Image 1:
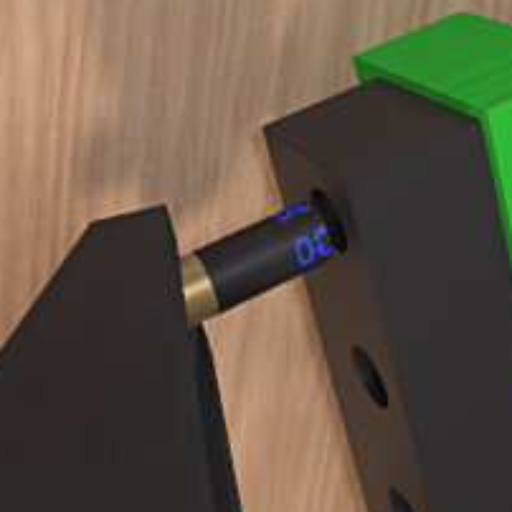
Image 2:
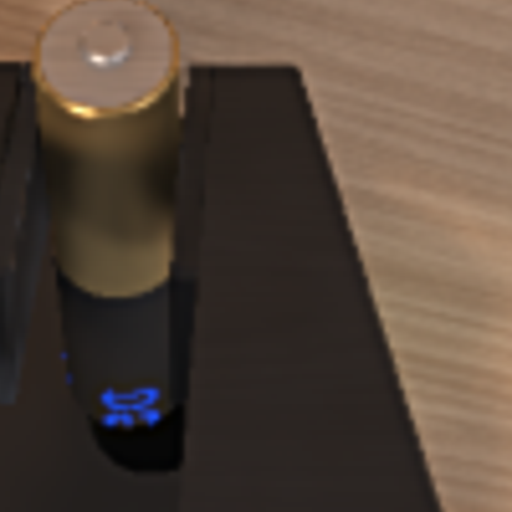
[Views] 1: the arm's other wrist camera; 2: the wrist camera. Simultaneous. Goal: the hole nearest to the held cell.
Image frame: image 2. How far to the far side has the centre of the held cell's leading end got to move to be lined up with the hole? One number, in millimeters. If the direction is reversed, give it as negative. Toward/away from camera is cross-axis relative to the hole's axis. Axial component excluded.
-3

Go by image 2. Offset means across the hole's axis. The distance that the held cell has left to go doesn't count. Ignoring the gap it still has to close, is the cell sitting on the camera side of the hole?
No

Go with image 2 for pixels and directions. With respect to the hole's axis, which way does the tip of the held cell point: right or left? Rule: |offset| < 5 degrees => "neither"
neither

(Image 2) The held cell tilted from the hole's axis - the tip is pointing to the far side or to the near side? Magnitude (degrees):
0 degrees

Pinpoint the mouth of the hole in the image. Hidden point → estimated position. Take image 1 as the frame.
(328, 220)

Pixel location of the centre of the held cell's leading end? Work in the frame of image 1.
(315, 231)

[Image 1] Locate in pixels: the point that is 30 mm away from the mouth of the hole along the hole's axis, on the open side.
(157, 300)

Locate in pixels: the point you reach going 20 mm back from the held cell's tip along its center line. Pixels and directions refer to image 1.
(205, 283)

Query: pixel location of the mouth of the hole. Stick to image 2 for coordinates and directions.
(154, 410)

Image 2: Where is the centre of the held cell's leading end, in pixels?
(129, 370)

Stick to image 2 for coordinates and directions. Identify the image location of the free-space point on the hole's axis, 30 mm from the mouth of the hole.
(142, 208)

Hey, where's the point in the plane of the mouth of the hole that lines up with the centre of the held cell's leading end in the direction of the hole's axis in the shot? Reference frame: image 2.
(129, 379)

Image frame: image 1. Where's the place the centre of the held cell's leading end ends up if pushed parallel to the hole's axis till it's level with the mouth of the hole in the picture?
(324, 227)
